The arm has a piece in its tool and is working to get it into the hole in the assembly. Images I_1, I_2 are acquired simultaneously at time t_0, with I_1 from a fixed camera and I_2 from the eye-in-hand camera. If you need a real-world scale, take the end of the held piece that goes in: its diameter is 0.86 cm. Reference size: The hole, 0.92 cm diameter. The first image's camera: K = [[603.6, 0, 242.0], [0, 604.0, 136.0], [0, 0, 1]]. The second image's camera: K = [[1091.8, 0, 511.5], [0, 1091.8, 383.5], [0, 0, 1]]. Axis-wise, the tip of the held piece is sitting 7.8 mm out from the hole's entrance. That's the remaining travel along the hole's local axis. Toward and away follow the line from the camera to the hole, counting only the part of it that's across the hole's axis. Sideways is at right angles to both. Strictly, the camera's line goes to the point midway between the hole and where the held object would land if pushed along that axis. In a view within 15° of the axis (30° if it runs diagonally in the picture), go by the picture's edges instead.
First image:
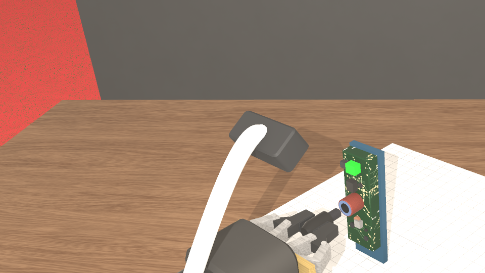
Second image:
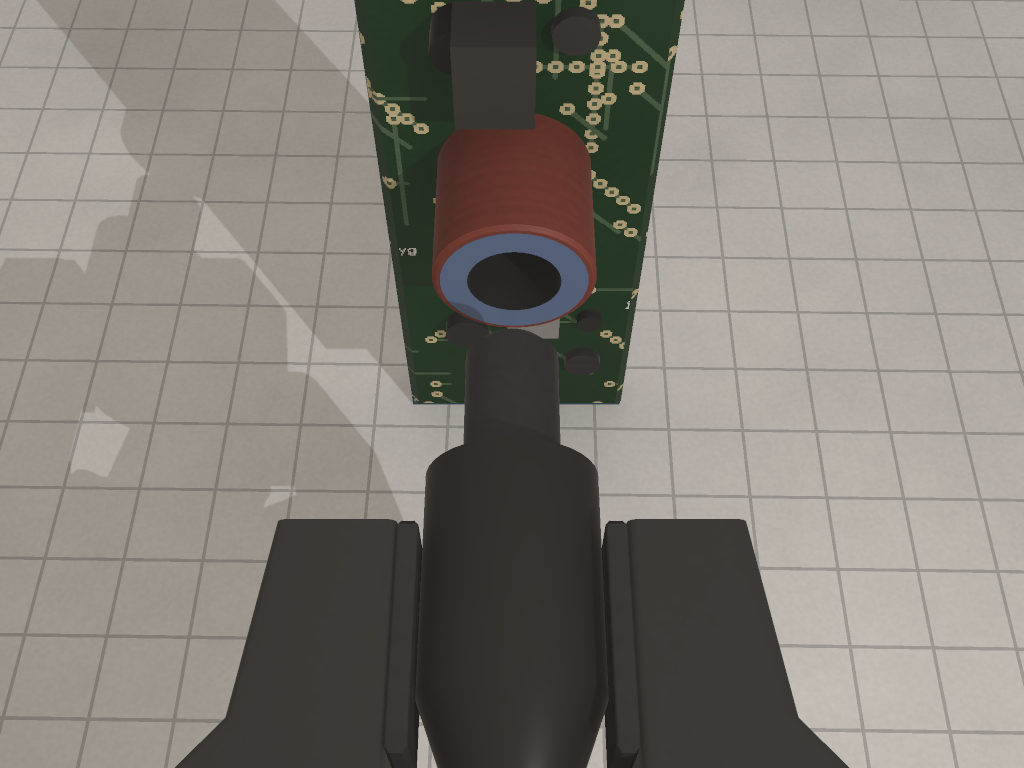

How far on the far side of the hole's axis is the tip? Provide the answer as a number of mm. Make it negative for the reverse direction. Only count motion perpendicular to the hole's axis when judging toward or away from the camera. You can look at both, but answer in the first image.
0.1
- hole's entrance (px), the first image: [345, 208]
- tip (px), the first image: [338, 211]
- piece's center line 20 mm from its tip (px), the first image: [322, 222]
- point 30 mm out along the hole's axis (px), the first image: [320, 223]
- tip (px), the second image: [511, 347]
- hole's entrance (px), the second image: [514, 281]
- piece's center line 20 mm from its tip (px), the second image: [511, 543]
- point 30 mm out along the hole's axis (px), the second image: [514, 569]
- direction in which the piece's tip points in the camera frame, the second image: [0.00, -0.84, 0.54]
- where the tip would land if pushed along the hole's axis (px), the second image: [512, 281]
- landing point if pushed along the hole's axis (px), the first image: [344, 208]
